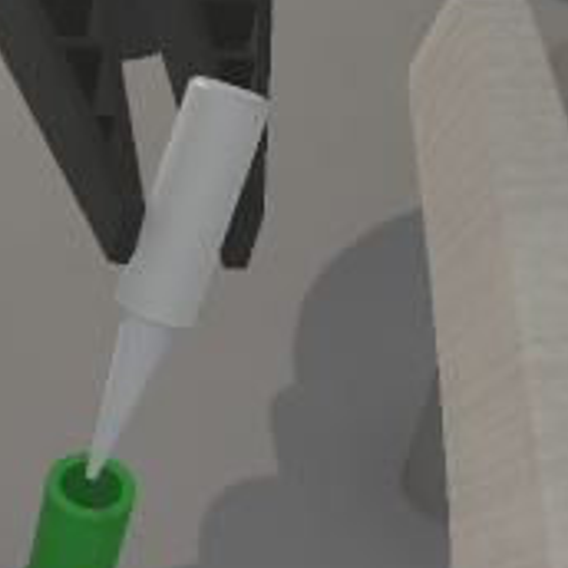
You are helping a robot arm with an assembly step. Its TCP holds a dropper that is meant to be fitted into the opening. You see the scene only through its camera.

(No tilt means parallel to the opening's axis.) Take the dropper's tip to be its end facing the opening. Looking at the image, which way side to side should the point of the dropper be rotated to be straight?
Right
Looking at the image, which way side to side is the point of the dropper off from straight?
Left
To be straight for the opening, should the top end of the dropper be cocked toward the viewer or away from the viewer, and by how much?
Toward the viewer, 22.6°
